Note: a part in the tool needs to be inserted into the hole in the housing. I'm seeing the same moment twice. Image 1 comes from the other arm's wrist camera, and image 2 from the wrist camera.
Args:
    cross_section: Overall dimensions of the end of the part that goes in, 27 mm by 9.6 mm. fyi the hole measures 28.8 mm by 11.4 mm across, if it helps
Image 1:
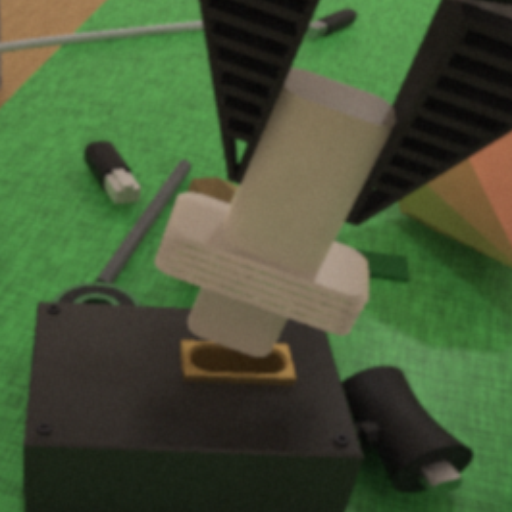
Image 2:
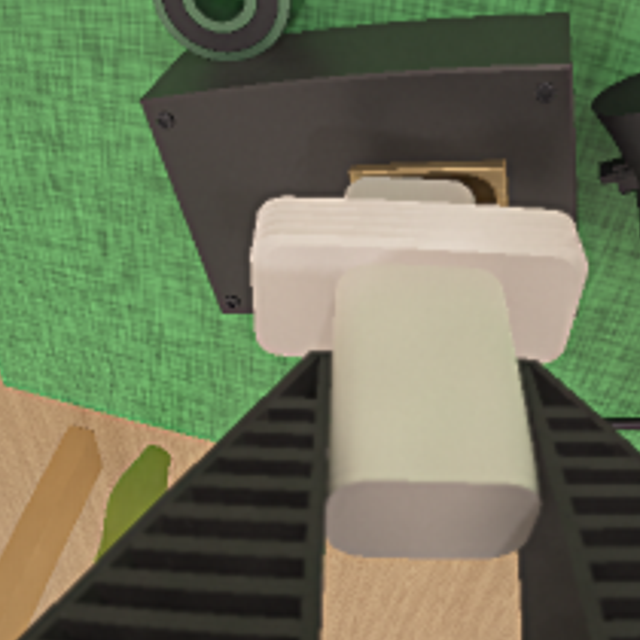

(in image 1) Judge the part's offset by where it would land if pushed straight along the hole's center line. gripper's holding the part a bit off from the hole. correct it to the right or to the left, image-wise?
to the right
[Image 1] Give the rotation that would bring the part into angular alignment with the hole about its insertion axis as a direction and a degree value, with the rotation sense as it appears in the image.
anticlockwise 13 deg
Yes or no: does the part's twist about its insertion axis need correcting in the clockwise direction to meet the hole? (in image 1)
No
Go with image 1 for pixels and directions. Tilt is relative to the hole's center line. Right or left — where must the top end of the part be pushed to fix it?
It must be pushed to the left.
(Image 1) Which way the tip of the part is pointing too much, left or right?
It points too much to the left.
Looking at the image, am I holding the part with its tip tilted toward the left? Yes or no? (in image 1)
Yes
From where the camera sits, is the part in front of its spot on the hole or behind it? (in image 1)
behind
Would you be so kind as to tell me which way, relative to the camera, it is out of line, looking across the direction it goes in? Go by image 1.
Away from the camera
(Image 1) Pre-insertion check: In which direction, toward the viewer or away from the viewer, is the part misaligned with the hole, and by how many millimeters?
Away from the viewer, 3.5 mm
